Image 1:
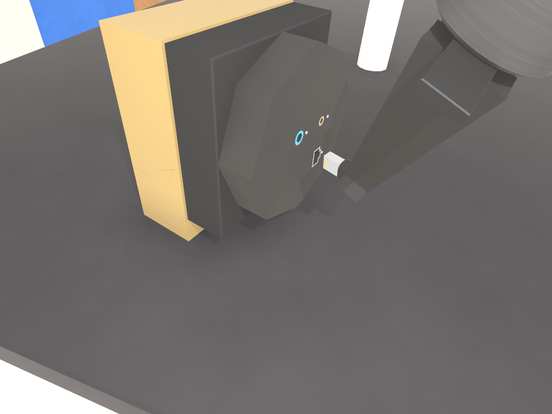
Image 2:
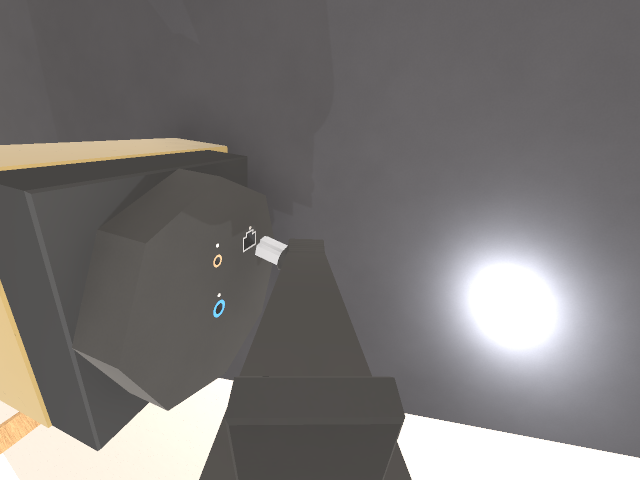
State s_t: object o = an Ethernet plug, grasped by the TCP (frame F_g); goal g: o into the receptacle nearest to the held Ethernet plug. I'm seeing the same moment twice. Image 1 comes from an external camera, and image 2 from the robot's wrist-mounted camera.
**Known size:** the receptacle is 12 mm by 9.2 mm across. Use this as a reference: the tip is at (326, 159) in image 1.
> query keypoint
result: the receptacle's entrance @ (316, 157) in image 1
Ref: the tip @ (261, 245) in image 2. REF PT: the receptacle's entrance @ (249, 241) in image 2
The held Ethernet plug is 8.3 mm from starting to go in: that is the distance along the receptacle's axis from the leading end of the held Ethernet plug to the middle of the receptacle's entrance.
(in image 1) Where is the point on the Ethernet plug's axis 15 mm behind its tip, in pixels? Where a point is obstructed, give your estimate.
(342, 169)

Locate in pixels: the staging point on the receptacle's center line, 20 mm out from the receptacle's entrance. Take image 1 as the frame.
(340, 167)

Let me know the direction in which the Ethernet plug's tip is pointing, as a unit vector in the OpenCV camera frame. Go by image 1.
[-0.69, -0.51, 0.51]

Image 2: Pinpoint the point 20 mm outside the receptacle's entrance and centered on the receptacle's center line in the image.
(280, 249)

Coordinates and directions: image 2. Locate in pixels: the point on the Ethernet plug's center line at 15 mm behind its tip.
(284, 255)

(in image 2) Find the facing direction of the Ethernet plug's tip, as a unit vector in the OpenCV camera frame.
[-0.90, -0.40, 0.19]

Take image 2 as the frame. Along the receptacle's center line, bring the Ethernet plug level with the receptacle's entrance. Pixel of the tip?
(248, 242)

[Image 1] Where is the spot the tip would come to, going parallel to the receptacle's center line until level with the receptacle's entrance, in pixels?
(316, 155)

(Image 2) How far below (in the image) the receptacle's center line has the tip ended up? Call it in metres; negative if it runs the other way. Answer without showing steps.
0.0006

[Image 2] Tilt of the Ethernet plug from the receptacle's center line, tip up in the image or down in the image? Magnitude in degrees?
up, 10°

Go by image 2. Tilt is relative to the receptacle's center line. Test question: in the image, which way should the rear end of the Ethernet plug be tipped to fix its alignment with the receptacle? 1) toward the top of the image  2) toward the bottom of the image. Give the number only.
1

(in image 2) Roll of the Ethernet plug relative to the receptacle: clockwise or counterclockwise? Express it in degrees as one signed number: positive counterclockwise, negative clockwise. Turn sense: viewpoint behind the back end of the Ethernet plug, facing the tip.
8

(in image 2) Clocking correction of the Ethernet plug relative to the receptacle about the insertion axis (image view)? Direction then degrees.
CW 8 deg

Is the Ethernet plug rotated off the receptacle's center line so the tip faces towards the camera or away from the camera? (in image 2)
towards

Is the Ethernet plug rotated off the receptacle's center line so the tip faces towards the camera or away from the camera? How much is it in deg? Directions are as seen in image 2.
towards, 6°

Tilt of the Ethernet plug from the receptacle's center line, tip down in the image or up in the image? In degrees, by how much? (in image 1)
up, 7°
